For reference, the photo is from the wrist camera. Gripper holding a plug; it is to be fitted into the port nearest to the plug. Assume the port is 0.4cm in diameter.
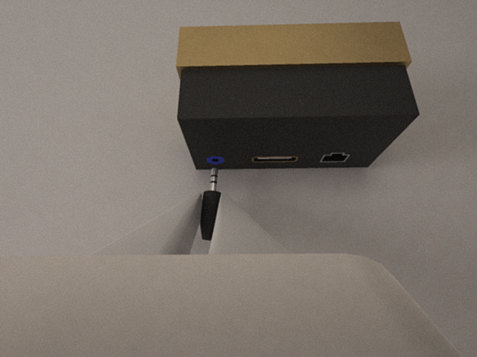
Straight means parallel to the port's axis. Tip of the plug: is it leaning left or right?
Right.

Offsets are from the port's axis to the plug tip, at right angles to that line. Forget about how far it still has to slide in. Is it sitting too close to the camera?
Yes

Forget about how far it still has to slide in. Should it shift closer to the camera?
No
